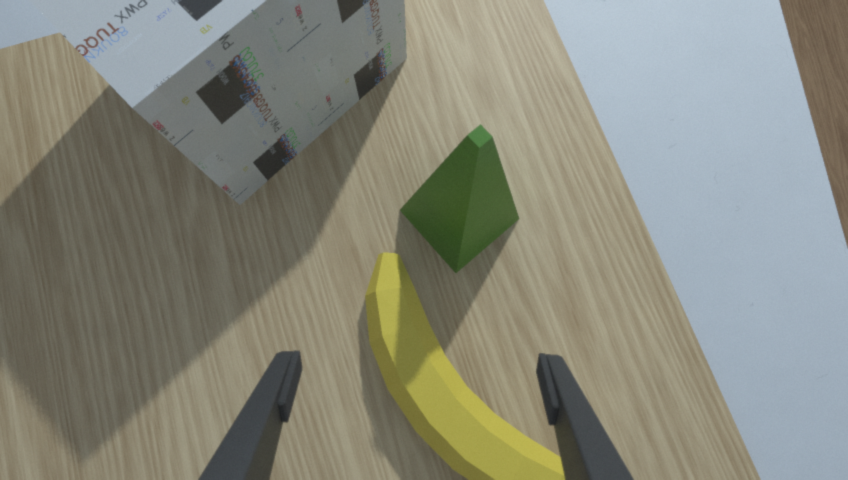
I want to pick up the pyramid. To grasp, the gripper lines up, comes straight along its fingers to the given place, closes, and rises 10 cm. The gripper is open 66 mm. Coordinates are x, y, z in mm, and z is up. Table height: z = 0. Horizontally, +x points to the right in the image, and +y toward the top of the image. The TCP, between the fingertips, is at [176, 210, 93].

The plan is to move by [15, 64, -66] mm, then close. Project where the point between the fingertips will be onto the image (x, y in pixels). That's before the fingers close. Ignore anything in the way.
[454, 209]

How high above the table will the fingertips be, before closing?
27 mm

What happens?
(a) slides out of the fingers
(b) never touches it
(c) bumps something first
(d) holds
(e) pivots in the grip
a

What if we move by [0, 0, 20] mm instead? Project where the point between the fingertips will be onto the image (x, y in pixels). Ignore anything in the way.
[419, 359]

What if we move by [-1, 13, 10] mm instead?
[417, 308]

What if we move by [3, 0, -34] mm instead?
[429, 361]

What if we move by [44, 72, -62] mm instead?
[522, 188]
